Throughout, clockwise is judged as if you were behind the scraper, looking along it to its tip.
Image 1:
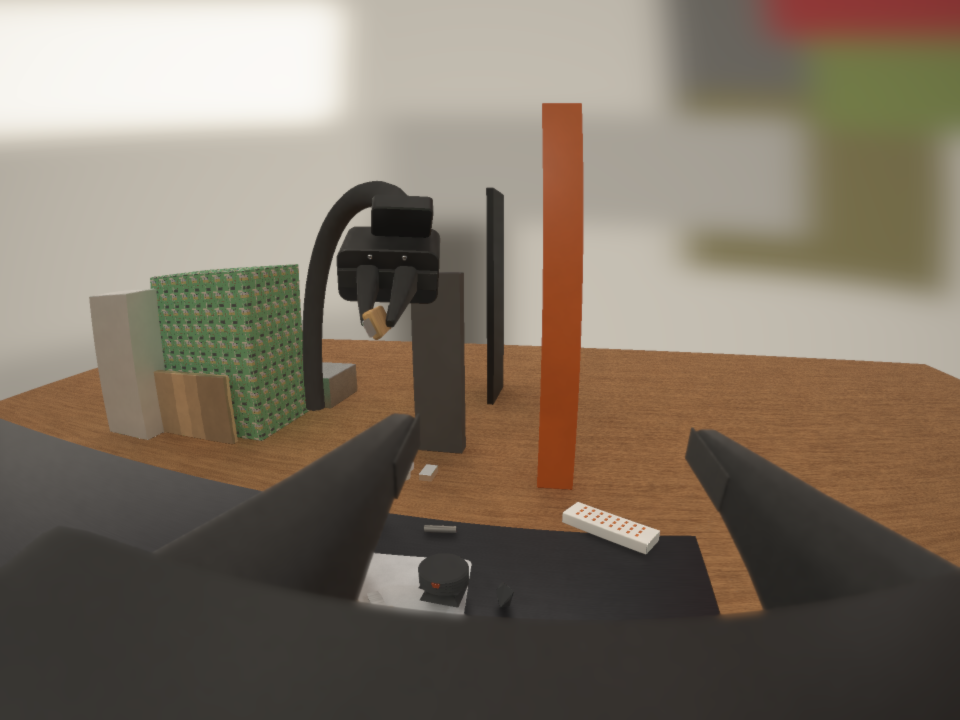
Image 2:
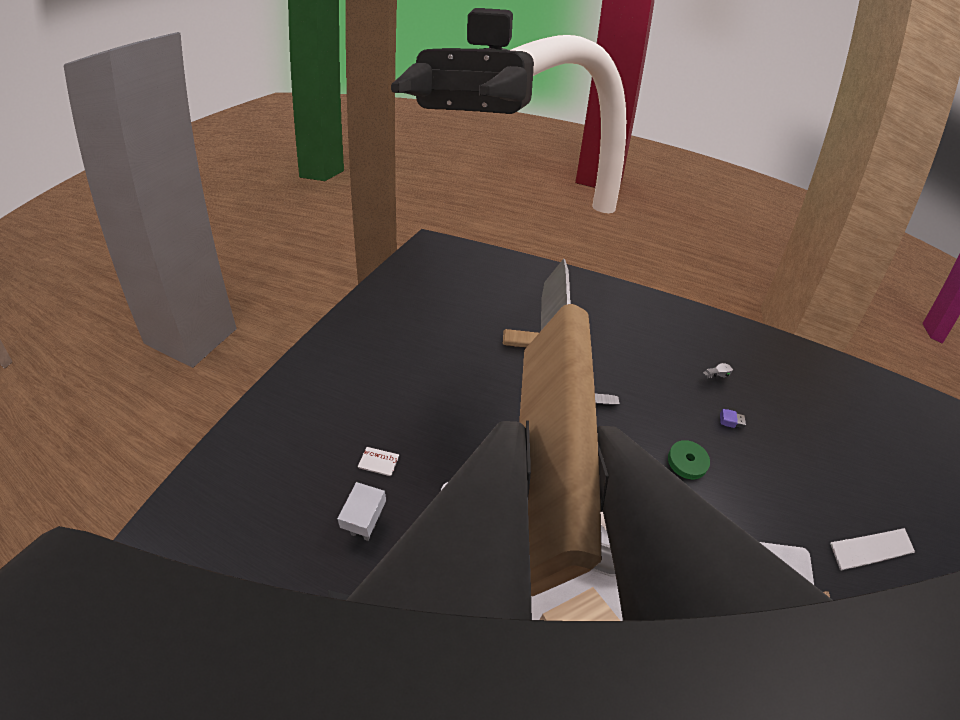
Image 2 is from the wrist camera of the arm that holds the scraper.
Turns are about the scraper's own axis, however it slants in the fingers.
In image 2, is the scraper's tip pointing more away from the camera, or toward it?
Away
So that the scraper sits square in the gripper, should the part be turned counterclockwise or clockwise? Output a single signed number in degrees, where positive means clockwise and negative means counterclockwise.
-29
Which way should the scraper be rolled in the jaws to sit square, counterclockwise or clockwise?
Counterclockwise
